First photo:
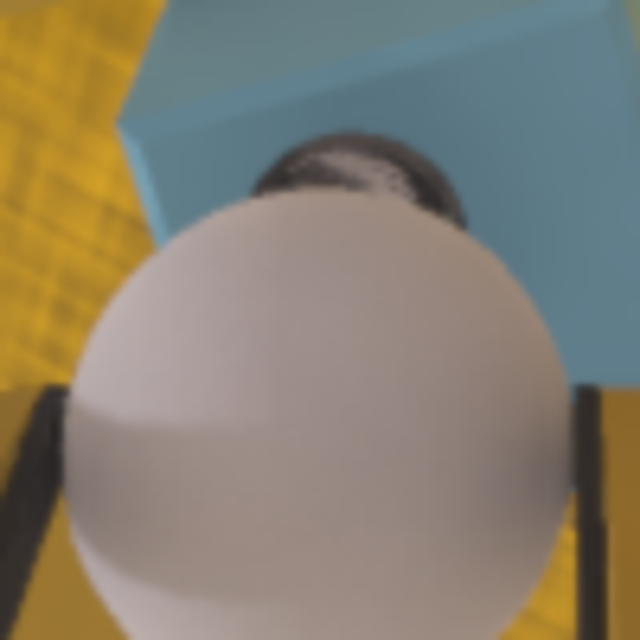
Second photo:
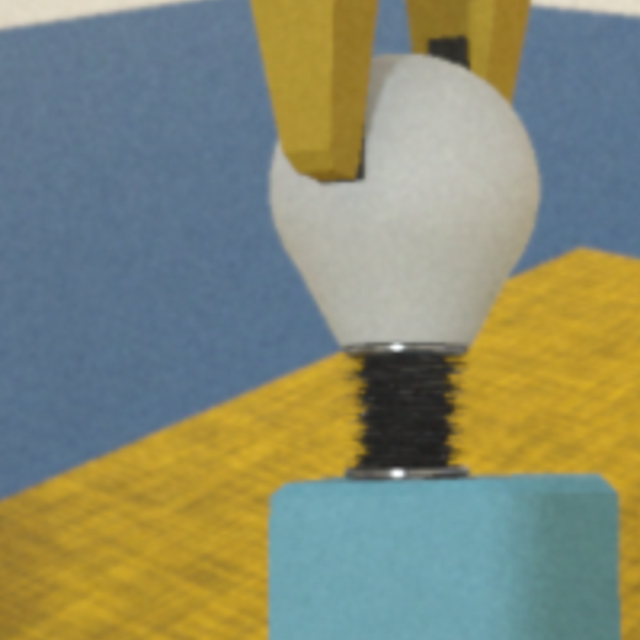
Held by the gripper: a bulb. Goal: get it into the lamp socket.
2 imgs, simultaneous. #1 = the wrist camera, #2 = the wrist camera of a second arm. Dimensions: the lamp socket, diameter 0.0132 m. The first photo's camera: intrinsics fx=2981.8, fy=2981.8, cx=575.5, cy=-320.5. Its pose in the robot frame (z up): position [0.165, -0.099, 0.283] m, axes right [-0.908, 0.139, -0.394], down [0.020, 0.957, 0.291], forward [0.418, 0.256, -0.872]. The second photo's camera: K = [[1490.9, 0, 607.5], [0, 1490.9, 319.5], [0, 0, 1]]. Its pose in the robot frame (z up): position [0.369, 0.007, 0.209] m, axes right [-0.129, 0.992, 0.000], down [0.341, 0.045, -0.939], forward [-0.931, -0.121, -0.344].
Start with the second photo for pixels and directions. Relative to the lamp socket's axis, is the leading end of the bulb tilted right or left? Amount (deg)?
0 degrees
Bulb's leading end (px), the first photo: (353, 241)
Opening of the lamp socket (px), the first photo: (353, 240)
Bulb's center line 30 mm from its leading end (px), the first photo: (315, 477)
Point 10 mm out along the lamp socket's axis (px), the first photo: (342, 309)
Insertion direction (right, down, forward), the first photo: [-0.01, -0.19, 0.98]
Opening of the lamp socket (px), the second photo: (407, 479)
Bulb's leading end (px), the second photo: (407, 477)
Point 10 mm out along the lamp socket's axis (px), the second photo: (406, 369)
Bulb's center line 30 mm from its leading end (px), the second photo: (406, 154)
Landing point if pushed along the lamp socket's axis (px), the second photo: (407, 479)
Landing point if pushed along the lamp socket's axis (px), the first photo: (353, 240)
